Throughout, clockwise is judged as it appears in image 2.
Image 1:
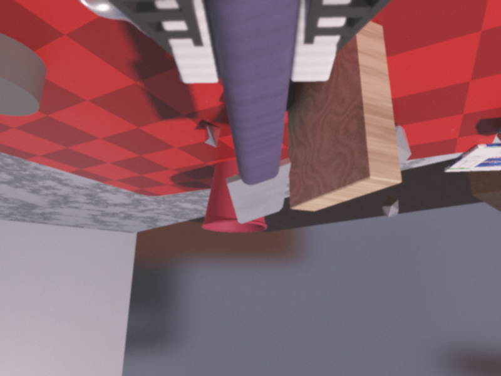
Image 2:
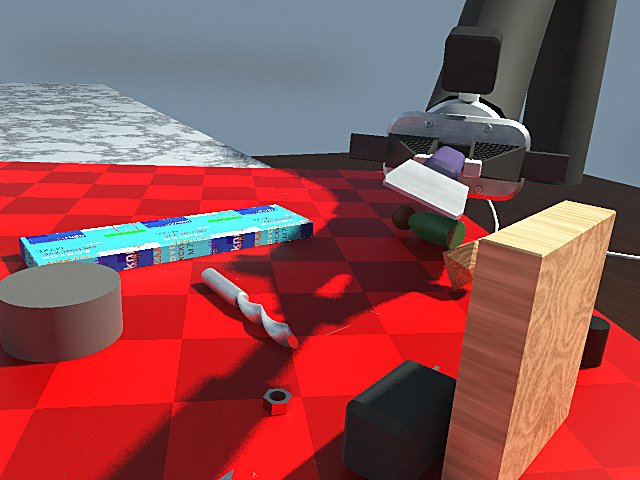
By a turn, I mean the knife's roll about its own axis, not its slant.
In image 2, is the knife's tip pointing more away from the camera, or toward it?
Toward
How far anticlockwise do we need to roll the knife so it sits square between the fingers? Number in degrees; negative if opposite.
19
